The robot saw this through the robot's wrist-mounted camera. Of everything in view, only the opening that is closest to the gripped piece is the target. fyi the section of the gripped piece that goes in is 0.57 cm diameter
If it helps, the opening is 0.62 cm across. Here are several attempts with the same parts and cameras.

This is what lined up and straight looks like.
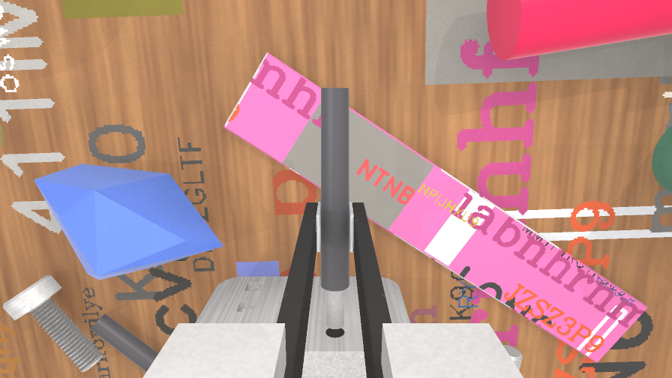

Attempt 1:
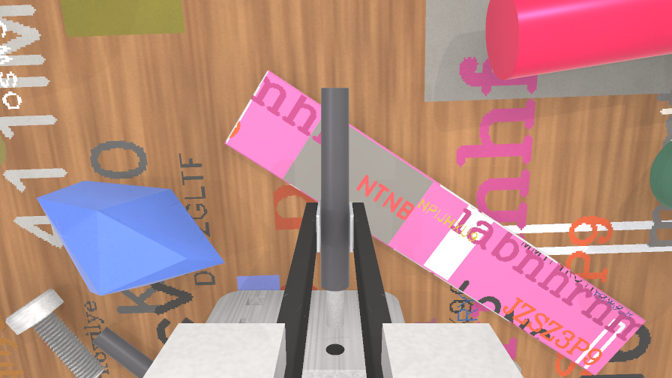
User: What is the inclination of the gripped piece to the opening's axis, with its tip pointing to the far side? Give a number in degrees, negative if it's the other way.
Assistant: 0.0

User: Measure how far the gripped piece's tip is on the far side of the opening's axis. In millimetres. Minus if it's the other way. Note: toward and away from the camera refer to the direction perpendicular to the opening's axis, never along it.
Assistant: 0.2
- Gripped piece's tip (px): [335, 324]
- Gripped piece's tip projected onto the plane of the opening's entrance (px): [335, 349]
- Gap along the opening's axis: 9.1 mm

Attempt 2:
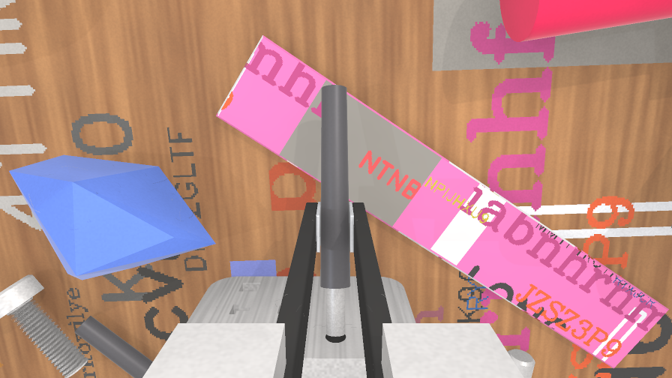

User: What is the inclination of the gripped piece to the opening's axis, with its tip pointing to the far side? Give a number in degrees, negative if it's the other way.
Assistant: -17.3

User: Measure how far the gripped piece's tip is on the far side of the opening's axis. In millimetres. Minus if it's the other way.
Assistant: 0.0
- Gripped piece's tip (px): [335, 333]
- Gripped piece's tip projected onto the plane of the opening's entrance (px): [335, 336]
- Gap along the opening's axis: 1.0 mm

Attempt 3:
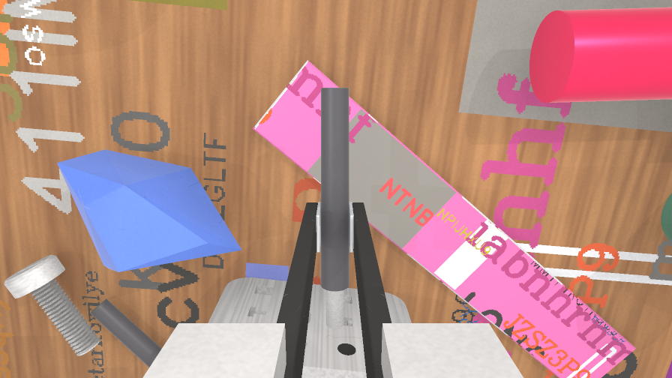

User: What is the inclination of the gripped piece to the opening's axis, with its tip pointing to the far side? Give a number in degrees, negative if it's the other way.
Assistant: -1.0

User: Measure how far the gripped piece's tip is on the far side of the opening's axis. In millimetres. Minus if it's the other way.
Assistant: -0.5
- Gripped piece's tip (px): [335, 324]
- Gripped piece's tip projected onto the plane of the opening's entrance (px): [331, 347]
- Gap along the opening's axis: 8.8 mm

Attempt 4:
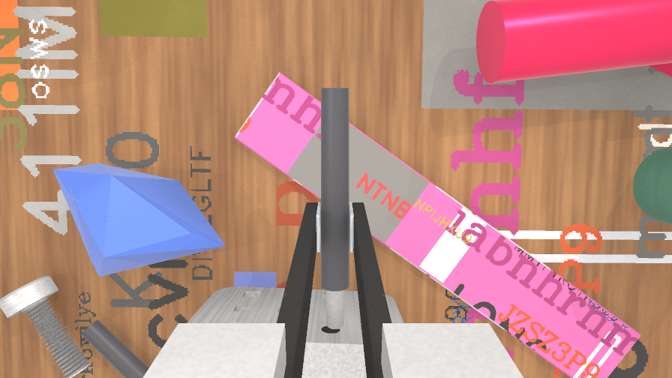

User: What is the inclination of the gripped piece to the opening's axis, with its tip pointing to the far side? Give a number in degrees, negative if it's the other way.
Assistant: 9.6

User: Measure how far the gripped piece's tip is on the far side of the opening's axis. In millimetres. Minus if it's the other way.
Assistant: -1.6
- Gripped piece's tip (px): [335, 324]
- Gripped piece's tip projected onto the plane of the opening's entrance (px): [334, 331]
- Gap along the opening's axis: 2.4 mm

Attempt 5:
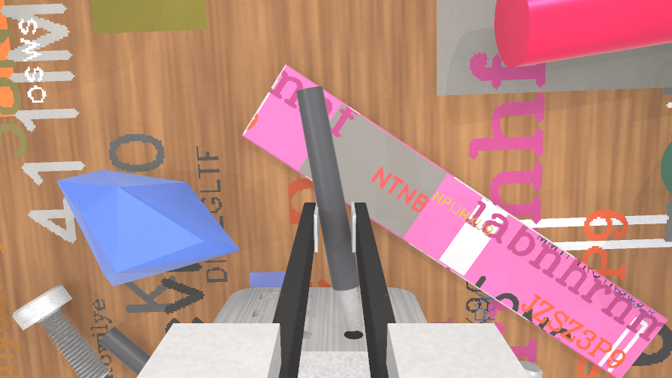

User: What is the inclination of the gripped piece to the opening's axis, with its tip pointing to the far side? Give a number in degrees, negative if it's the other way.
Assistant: 0.7

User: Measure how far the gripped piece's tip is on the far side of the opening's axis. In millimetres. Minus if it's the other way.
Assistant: -1.1
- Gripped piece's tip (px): [354, 327]
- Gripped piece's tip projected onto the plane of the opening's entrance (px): [354, 336]
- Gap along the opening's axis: 3.1 mm

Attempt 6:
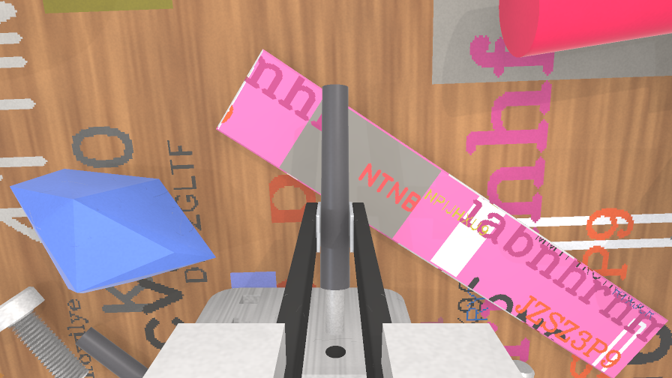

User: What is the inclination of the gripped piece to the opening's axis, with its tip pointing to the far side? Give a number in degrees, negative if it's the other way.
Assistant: -12.4

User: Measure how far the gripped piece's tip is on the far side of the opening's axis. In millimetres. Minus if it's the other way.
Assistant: 3.6
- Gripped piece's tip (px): [334, 332]
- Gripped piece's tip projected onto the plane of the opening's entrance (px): [334, 344]
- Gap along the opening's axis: 4.4 mm

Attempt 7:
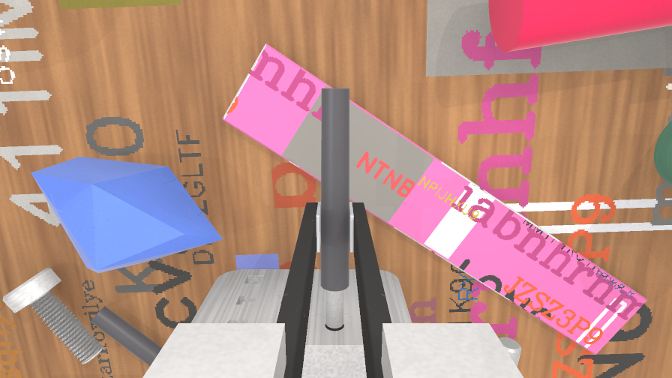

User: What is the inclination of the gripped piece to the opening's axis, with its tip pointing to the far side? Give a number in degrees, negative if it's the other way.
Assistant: 0.0

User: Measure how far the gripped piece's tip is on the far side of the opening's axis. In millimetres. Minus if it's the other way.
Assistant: 0.2
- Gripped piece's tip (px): [334, 323]
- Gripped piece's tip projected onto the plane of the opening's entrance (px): [334, 325]
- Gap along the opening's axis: 0.6 mm
